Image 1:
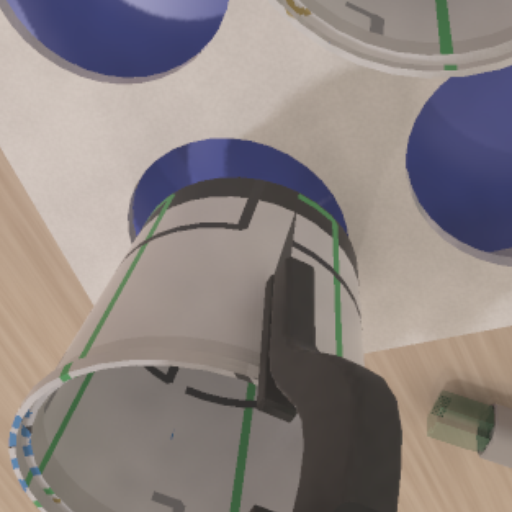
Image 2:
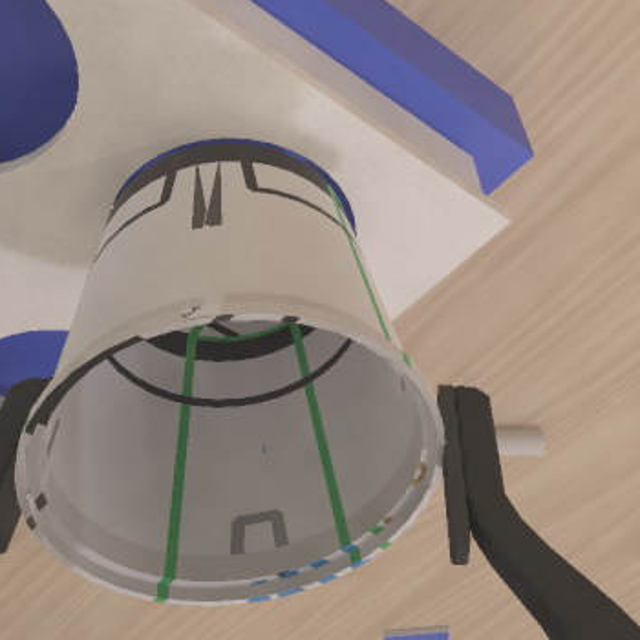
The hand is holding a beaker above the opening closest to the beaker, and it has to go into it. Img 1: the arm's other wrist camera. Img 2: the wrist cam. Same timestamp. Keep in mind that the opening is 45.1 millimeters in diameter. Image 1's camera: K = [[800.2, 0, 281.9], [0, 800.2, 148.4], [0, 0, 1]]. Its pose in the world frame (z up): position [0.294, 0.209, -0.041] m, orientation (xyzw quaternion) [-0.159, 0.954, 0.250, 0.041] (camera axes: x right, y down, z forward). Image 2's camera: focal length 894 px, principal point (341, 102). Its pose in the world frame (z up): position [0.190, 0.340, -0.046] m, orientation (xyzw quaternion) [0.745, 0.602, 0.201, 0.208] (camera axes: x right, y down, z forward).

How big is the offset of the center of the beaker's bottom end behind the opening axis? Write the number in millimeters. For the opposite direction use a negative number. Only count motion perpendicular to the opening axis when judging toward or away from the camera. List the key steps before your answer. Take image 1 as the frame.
Image 1: leading end at (248, 265), opening at (236, 238)
Image 2: leading end at (228, 246), opening at (233, 237)
Let g be the gap along the axis, d the offset away from image 1's camera, and s the offset to the right in image 1
s ≈ 3.9 mm
In image 1 it looks 4.1 mm out along the axis: 0.59 g + 0.8 d - 0.02 s = 4.1
In image 2 it looks 1.5 mm out along the axis: 0.67 g - 0.23 d - 0.71 s = 1.5
Solving: g = 6.5 mm, d = 0.4 mm
So: 0.4
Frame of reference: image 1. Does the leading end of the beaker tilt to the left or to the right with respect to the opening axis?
Left
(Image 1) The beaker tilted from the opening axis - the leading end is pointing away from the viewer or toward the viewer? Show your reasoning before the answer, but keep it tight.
If it were straight, the beaker would be seen about 38° from end-on
It's seen about 44° from end-on
Its rear end leans 44 - 38 = 6° away from the viewer, so its leading end points toward the viewer
So: Toward
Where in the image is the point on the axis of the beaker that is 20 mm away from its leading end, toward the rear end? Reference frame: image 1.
(228, 344)
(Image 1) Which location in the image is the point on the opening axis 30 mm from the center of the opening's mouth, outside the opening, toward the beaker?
(198, 339)
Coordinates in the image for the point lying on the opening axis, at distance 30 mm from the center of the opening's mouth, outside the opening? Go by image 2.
(223, 368)
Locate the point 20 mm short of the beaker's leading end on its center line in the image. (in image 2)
(231, 326)
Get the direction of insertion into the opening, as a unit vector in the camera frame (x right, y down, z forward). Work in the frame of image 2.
[-0.05, -0.55, 0.83]
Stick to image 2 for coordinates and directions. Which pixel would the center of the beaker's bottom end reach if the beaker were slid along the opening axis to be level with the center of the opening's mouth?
(230, 221)
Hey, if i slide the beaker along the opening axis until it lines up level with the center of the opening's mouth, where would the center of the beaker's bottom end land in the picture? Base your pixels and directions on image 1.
(254, 246)
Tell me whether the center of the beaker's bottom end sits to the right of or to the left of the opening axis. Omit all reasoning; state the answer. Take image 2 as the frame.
Left
